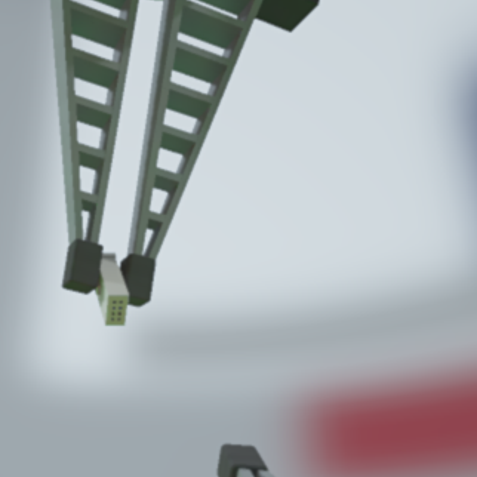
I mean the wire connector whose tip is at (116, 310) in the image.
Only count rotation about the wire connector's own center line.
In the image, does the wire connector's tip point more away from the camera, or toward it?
Toward

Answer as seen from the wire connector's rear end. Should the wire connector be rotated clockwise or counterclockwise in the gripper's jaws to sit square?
Counterclockwise
